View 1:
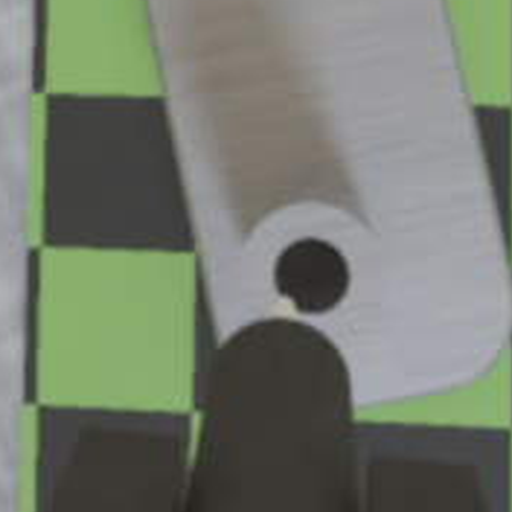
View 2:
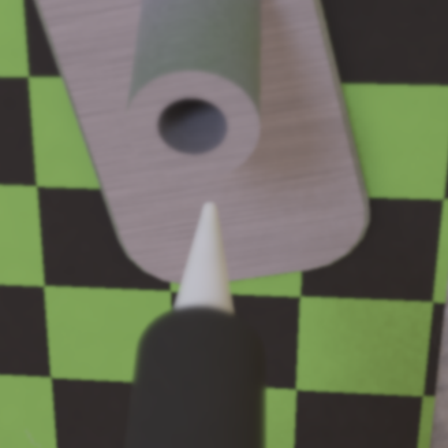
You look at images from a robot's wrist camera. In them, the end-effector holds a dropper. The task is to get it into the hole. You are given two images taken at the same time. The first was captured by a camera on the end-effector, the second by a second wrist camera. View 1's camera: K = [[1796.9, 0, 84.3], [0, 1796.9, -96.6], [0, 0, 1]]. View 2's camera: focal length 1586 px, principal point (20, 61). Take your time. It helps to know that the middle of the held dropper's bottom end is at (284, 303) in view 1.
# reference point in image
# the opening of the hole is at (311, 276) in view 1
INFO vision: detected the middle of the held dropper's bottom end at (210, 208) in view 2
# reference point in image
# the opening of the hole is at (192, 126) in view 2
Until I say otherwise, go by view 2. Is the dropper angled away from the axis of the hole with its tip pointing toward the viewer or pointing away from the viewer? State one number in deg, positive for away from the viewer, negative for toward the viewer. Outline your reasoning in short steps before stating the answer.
Tip at (210, 208)
30 mm back along its center line: (200, 361)
If it were straight, that would be at (200, 391)
The difference has a component of 28.0 px toward the viewer
At about 7.04 px/mm, that's 28.0 / 7.04 = 4.0 mm
Its rear end leans asin(4.0 / 30) = 8° that way, so its tip points away from the viewer
Answer: 8
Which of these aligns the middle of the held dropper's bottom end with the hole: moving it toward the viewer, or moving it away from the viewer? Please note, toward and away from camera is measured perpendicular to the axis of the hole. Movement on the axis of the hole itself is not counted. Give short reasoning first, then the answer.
Tip at (210, 208), hole at (192, 126)
Gap along the axis ≈ 17.8 mm
Pushed straight in, it lands at (214, 120)
Its miss has a component of 7.8 px toward the viewer
Scale that way ≈ 6.32 px/mm
Offset = 7.8 / 6.32 = 1.2 mm
Answer: Away
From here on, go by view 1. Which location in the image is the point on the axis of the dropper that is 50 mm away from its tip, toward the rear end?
(274, 465)
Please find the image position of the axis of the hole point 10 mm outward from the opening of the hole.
(311, 286)
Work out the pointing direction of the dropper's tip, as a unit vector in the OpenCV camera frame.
[0.13, -0.04, 0.99]
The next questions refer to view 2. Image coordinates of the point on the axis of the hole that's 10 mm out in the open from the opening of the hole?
(188, 174)
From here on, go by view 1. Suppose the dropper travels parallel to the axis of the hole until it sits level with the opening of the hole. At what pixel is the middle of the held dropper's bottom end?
(286, 284)
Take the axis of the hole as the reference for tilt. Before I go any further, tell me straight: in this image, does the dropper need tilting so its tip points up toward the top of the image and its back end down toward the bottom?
No
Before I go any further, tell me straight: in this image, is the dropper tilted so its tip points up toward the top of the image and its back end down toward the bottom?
Yes
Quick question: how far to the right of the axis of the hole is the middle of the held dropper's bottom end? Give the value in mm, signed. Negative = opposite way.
-2.9
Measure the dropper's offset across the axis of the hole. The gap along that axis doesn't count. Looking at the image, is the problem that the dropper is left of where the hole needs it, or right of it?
It's left of it.
